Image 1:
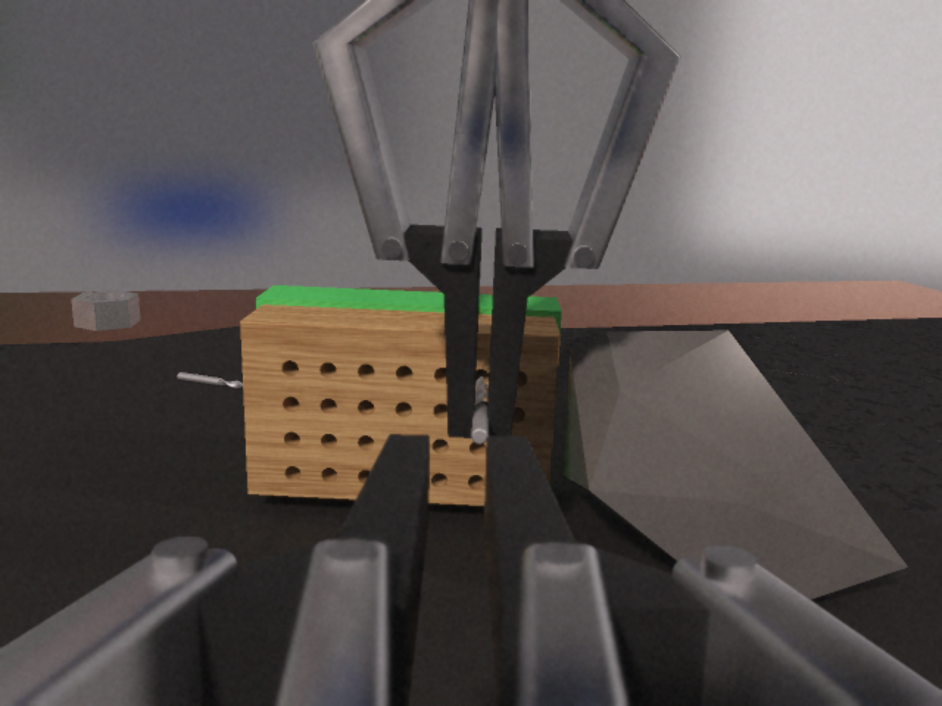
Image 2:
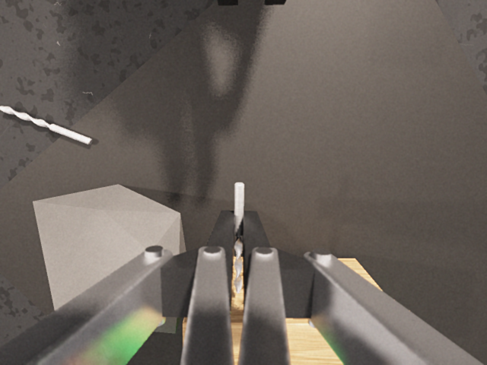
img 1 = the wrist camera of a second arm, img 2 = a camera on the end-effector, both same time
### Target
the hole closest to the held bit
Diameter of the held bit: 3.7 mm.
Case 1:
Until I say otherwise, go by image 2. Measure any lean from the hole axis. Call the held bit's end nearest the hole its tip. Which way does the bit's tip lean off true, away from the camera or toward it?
Away

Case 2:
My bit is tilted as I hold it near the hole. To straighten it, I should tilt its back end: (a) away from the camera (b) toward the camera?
a

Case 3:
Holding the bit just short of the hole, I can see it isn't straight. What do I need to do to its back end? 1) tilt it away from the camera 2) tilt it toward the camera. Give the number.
1
